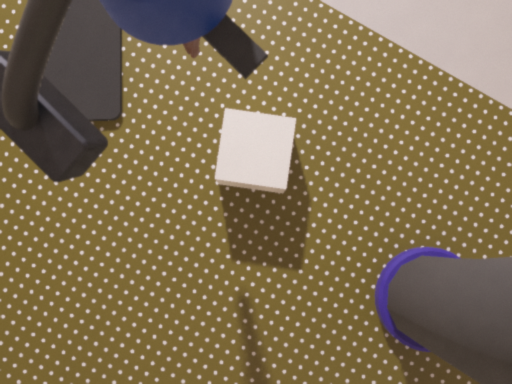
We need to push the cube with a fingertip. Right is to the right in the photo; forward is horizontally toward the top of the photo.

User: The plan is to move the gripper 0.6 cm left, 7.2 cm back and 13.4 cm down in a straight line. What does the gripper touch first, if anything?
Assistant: Nothing
